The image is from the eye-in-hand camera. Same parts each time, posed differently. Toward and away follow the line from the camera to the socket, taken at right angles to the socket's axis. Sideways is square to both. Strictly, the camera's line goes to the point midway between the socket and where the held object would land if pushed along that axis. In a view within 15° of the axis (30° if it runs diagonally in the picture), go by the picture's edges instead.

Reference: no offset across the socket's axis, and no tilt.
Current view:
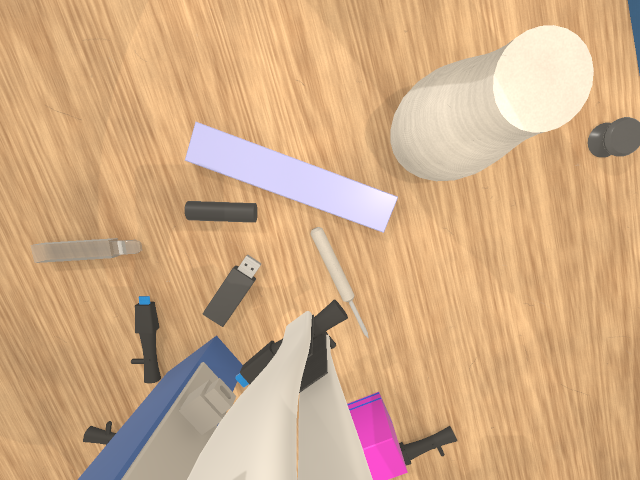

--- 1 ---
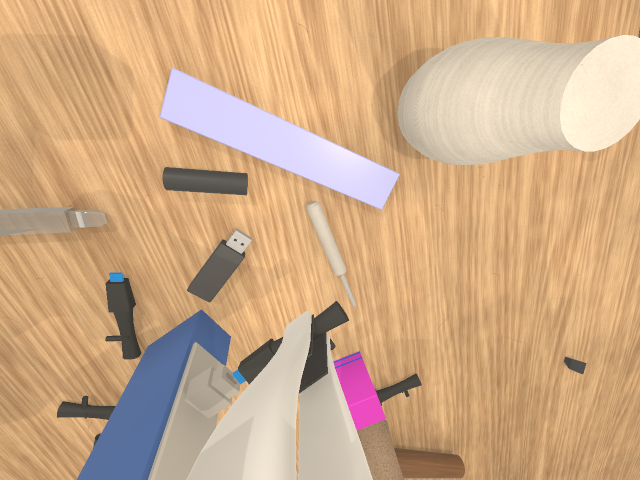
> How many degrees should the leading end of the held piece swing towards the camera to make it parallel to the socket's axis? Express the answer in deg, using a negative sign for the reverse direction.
1
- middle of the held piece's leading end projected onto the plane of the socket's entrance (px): x=233, y=380

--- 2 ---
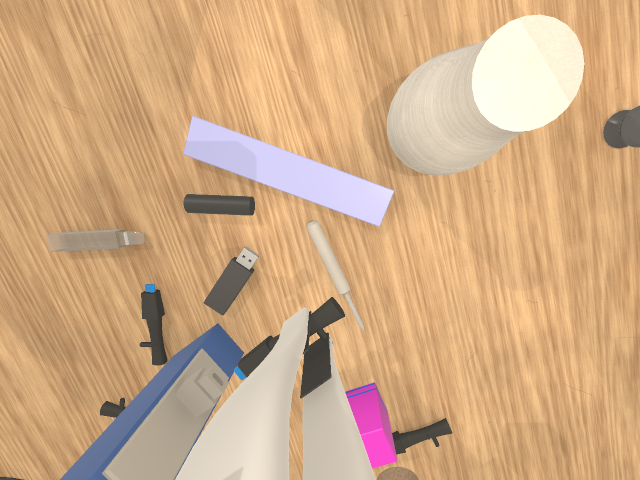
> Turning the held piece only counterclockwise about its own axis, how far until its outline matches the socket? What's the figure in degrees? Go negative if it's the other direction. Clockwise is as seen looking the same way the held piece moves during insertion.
3
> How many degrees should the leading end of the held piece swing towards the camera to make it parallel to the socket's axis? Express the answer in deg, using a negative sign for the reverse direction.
-1
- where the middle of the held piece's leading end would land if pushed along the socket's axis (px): x=218, y=388

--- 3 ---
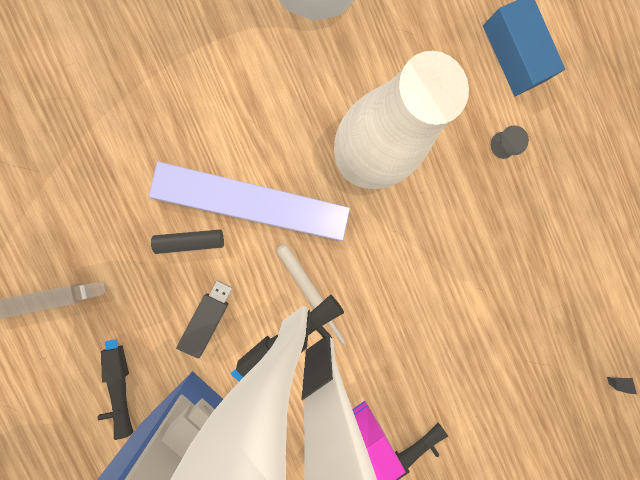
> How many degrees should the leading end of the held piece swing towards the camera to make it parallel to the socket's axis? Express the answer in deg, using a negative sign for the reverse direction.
10
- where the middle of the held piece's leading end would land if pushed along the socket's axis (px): x=206, y=407

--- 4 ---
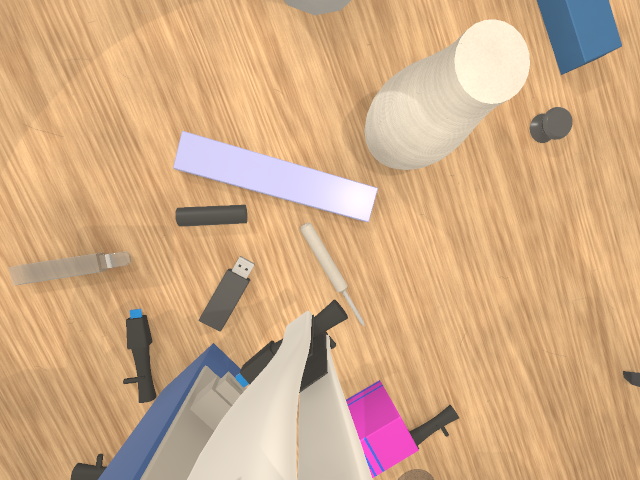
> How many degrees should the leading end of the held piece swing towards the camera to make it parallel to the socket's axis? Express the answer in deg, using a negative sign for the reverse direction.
6
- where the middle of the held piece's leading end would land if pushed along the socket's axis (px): x=236, y=385

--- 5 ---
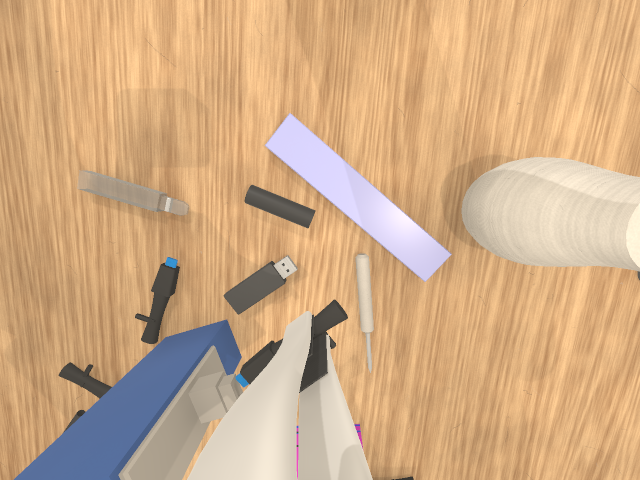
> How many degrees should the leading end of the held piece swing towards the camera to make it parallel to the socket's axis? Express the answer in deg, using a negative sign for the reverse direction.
10
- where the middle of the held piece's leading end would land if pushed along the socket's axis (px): x=236, y=382

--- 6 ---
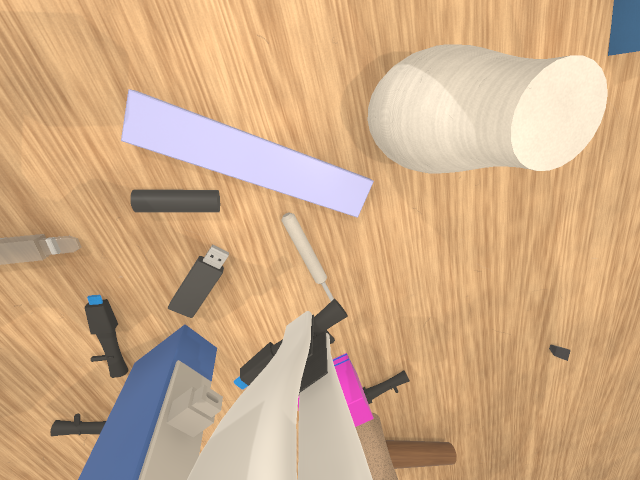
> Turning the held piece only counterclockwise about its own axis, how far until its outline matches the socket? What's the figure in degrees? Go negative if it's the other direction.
0
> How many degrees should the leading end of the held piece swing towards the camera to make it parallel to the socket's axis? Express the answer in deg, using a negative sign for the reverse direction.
-4
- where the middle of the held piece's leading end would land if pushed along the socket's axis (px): x=211, y=404

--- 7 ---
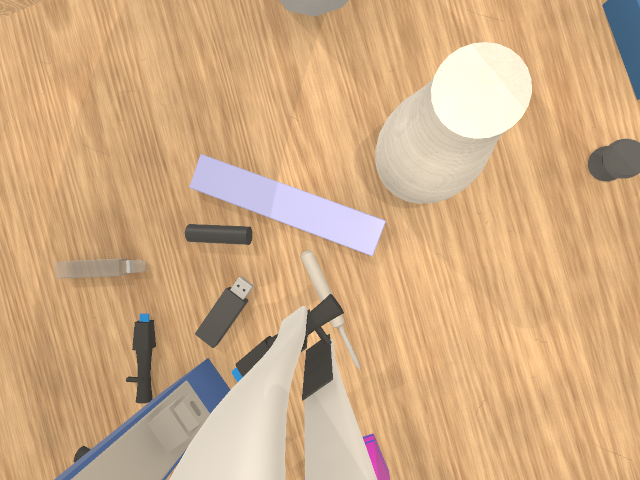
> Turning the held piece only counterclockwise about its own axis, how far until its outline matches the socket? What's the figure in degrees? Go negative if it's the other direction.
6
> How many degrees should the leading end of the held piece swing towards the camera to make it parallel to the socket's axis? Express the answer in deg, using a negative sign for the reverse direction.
0
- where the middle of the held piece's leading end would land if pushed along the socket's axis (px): x=198, y=403
